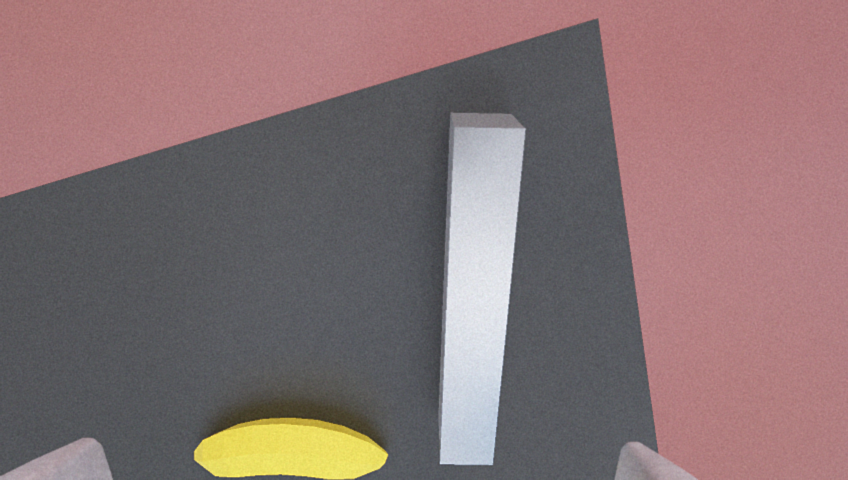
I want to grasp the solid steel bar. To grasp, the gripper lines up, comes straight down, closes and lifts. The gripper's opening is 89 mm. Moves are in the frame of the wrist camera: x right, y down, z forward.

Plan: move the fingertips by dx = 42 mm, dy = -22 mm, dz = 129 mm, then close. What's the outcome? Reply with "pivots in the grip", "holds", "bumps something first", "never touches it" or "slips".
holds

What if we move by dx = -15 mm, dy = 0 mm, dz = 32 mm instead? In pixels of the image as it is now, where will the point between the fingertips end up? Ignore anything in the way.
(316, 410)

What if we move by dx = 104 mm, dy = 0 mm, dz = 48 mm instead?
(769, 388)

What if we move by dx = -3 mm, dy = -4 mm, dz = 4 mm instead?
(351, 436)

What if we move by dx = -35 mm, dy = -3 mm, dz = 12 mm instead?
(192, 424)
